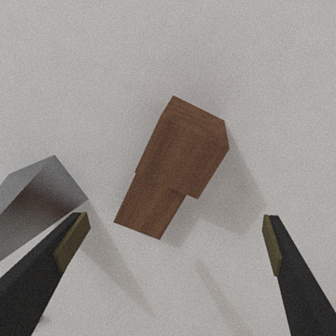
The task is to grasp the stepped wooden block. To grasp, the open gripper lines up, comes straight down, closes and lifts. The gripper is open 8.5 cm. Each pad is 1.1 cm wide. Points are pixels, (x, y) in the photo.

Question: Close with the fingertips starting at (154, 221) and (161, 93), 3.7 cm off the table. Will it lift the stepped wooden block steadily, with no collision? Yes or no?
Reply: Yes
